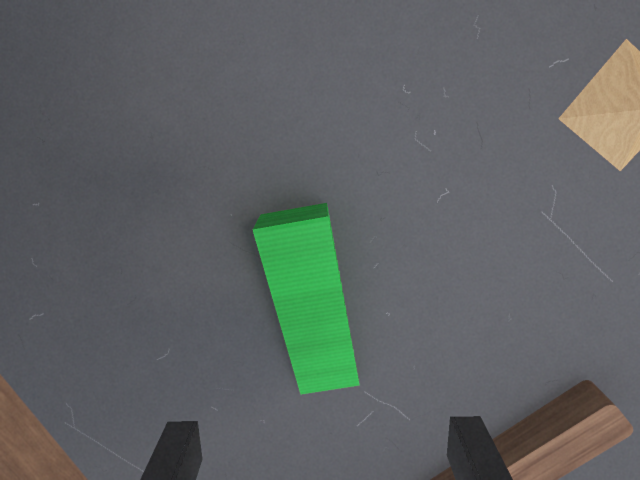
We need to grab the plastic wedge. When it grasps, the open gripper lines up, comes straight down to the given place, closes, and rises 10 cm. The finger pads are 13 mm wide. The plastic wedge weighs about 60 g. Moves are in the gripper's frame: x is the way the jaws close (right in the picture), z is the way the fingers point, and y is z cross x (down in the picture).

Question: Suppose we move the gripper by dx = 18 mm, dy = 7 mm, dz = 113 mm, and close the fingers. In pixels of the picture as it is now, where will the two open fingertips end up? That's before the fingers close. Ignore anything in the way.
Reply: (290, 291) and (420, 288)

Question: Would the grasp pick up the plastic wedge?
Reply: No
